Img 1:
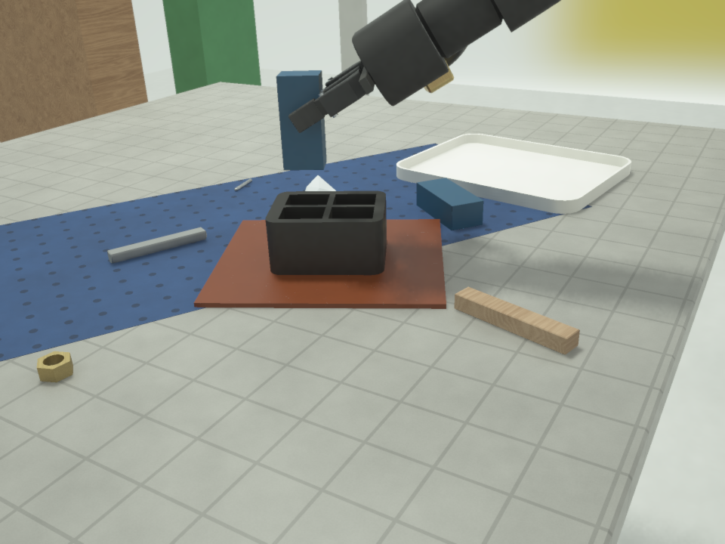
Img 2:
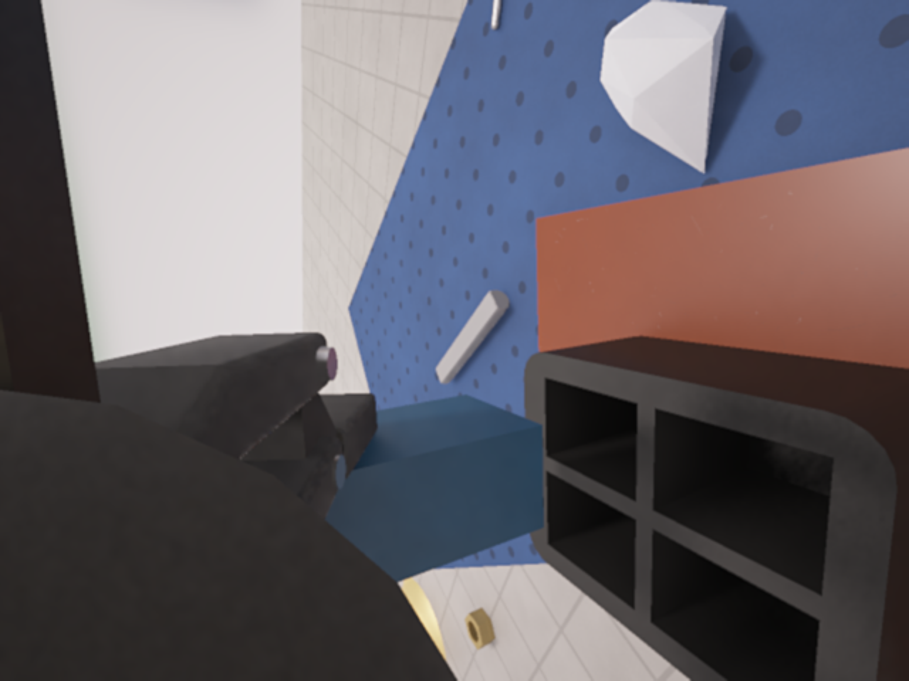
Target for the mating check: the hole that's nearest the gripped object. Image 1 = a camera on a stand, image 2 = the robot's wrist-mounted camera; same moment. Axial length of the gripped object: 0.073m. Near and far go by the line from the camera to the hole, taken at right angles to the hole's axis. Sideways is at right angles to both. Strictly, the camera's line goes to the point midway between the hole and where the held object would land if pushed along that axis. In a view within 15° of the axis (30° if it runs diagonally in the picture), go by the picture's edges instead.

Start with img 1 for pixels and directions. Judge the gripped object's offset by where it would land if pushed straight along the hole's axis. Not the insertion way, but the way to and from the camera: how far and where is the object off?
1.1 mm too far from the camera
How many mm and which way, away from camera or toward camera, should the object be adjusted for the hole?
1.1 mm toward the camera.
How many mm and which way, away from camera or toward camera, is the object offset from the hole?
1.1 mm away from the camera.
